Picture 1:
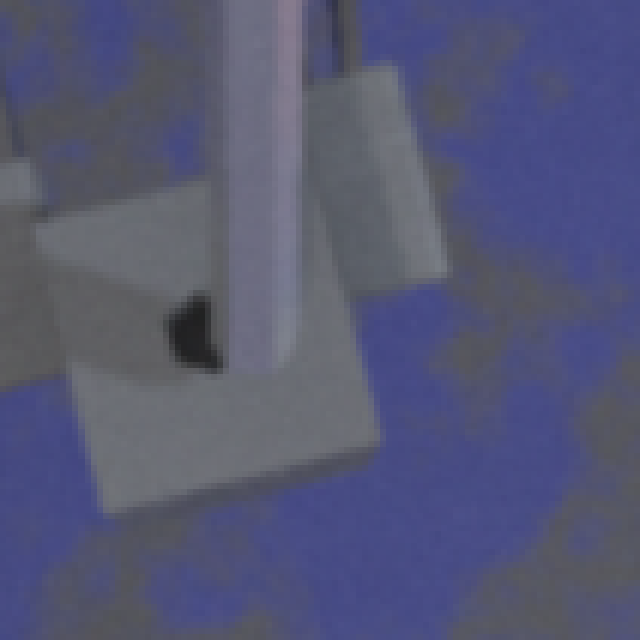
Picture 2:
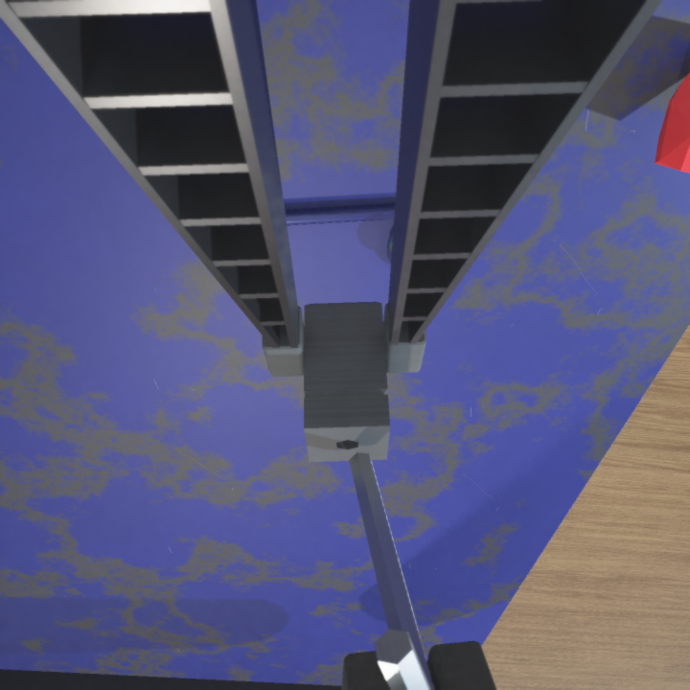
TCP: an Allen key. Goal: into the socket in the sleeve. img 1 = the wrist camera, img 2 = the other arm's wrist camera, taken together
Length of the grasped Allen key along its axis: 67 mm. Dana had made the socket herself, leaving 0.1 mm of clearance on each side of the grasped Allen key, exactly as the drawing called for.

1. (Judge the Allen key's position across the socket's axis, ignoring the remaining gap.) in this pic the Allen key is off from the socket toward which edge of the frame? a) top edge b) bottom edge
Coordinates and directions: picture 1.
b
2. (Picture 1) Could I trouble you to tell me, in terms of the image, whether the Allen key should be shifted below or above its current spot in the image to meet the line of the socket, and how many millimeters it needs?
Above, 1.2 mm
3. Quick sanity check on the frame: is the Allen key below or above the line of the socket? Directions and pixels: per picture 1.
Below
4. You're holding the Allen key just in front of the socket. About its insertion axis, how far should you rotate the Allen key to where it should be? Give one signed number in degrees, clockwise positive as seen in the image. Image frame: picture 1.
+13.3°
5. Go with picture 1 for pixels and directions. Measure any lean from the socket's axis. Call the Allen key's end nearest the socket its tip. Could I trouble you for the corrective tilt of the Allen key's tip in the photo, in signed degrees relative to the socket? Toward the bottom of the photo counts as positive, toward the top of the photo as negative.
-28.9°
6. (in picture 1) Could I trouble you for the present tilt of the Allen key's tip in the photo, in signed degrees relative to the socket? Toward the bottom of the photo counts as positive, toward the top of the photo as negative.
+28.9°
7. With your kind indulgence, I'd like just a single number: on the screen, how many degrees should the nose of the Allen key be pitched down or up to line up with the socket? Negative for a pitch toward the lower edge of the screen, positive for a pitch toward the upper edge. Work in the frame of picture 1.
+28.9°
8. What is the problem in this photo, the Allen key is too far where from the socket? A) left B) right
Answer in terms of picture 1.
B
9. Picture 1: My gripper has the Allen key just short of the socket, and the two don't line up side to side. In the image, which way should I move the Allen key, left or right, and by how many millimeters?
Left, 3.2 mm
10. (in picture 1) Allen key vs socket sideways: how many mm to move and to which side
3.2 mm, left
